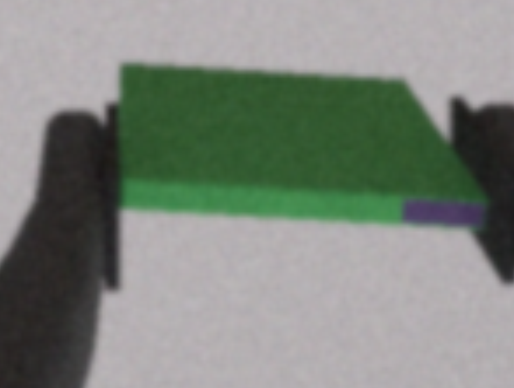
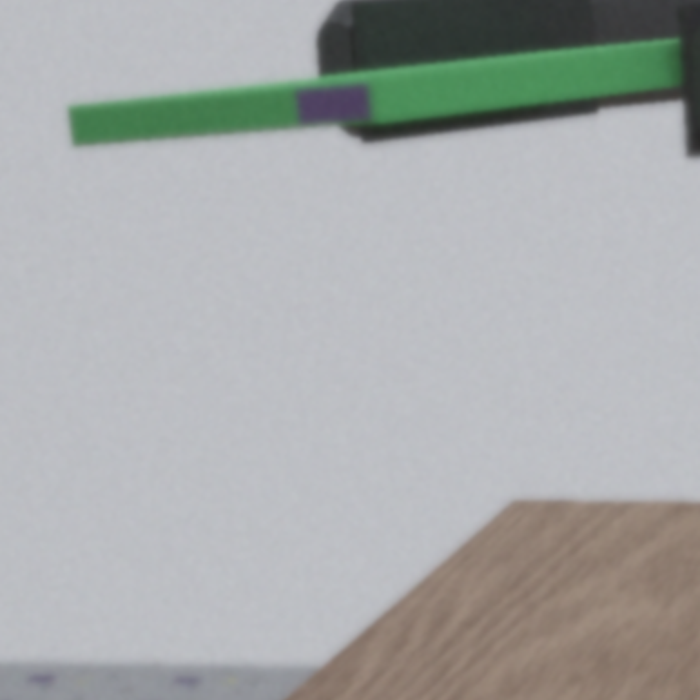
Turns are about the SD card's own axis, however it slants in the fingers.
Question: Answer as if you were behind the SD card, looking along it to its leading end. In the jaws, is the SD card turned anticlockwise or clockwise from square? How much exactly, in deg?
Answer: Clockwise, 4°

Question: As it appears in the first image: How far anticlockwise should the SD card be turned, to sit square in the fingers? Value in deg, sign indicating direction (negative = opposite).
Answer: 4

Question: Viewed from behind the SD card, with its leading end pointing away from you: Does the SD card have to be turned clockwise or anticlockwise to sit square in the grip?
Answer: Anticlockwise

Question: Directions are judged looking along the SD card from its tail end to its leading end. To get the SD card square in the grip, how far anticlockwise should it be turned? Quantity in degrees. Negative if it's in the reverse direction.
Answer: 4
